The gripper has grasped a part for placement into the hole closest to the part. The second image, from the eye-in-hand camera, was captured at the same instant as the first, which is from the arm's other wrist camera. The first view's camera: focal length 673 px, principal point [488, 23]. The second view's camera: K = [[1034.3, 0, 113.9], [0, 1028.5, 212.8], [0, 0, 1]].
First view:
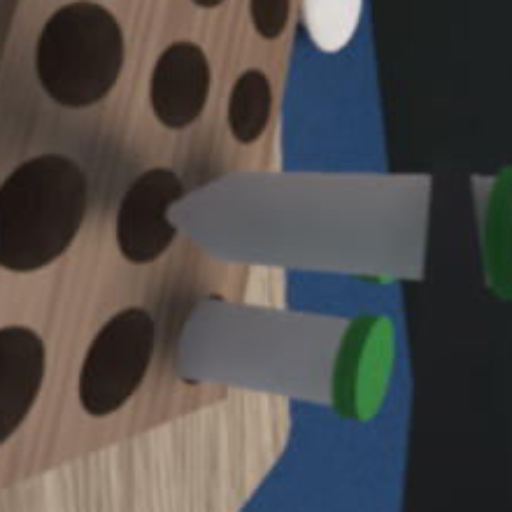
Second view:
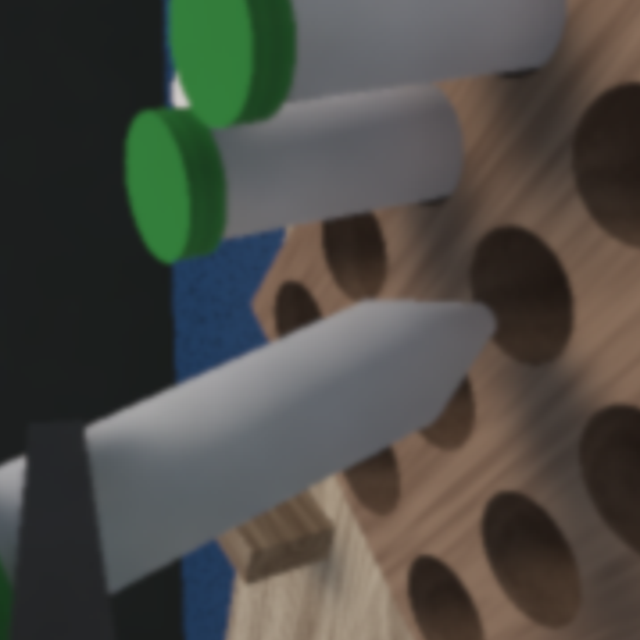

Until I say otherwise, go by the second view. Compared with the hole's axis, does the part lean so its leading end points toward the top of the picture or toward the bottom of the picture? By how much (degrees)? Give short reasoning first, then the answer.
Leading end at [483, 318]
50 mm back along its center line: [286, 415]
If it were straight, that would be at [269, 371]
The difference has a component of 47.0 px toward the bottom of the picture
At about 5.42 px/mm, that's 47.0 / 5.42 = 8.7 mm
Its back end leans asin(8.7 / 50) = 10° that way, so its leading end points toward the top of the picture
So: Up, 10°
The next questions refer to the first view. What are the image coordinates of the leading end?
[175, 212]
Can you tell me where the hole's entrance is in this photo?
[152, 214]
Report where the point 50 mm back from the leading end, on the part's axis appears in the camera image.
[306, 219]
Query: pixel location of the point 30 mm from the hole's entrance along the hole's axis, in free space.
[234, 224]
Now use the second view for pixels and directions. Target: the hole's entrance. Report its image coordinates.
[519, 295]
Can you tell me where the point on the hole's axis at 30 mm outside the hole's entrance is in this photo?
[399, 323]
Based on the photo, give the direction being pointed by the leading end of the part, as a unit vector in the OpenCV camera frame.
[0.87, -0.32, 0.38]
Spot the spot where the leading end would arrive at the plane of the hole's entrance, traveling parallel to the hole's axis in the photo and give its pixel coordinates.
[521, 309]
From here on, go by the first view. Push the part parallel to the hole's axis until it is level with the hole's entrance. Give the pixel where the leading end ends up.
[148, 209]
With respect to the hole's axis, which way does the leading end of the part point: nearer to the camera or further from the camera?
Further
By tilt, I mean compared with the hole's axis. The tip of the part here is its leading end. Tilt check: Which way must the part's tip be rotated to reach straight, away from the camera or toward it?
The tip must be rotated 10° toward the camera.
